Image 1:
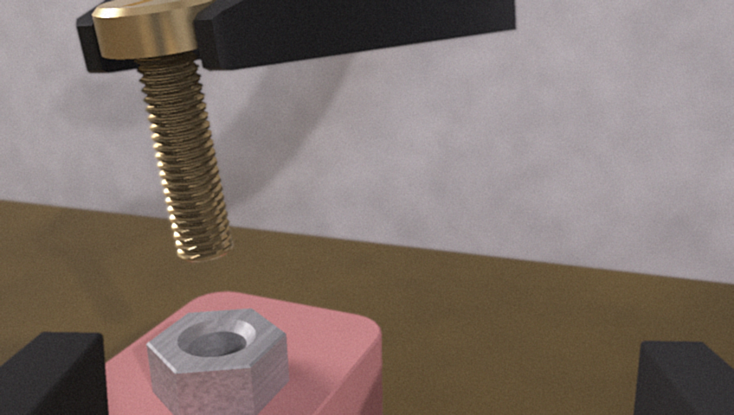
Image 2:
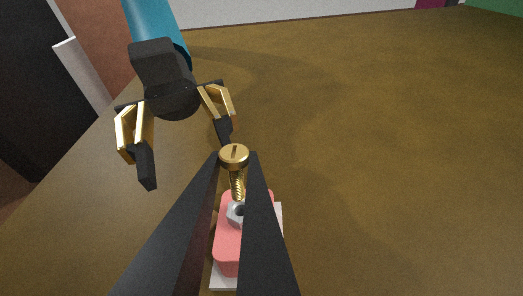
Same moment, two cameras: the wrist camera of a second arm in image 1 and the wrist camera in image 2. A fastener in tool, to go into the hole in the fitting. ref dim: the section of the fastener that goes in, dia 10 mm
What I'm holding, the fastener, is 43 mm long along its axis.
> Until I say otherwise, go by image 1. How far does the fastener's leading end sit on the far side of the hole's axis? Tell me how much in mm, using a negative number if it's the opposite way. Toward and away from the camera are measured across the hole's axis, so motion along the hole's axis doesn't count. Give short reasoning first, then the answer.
Image 1: bottom at (206, 250), hole at (216, 337)
Image 2: bottom at (238, 196), hole at (240, 209)
Let g be the gap along the axis, d the offset away from image 1's camera, and s the offset to the right in image 1
s ≈ -0.4 mm
In image 1 it looks 15.2 mm out along the axis: 0.88 g + 0.48 d = 15.2
In image 2 it looks 8.8 mm out along the axis: 0.55 g - 0.79 d - 0.28 s = 8.8
Solving: g = 16.9 mm, d = 0.7 mm
So: 0.7

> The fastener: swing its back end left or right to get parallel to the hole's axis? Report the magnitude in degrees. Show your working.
Bottom at (206, 250)
30 mm back along its center line: (171, 81)
If it were straight, that would be at (189, 79)
The difference has a component of 18.2 px left
At about 6.37 px/mm, that's 18.2 / 6.37 = 2.9 mm
Its back end leans asin(2.9 / 30) = 6° that way, so its bottom points right
So: 6° right

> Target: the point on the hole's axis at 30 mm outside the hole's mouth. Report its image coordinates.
(201, 179)

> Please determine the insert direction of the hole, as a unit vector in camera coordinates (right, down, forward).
[0.02, 0.94, 0.35]

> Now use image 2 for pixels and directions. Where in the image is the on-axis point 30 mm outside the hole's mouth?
(234, 185)

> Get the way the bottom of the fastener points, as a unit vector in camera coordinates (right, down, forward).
[0.00, 0.79, 0.62]

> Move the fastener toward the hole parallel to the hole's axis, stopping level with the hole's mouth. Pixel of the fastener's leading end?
(241, 209)

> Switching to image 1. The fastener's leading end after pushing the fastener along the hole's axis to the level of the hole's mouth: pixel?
(214, 335)
